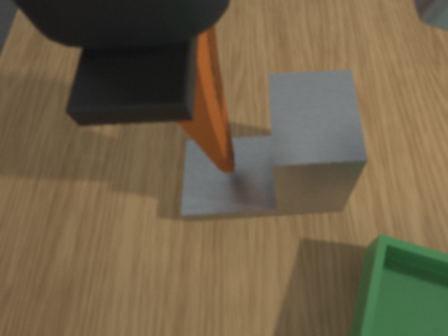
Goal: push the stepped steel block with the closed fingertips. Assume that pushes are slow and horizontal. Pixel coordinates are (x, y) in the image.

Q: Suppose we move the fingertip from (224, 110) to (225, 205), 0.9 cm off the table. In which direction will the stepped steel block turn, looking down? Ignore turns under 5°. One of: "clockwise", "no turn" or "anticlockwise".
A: anticlockwise
